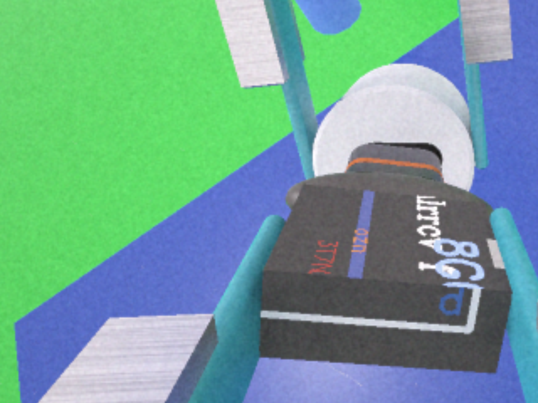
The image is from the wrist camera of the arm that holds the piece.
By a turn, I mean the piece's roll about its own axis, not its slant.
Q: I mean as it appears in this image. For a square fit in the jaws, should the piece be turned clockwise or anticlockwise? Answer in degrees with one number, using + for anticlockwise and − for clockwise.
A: 8.4
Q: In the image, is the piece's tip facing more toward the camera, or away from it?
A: away
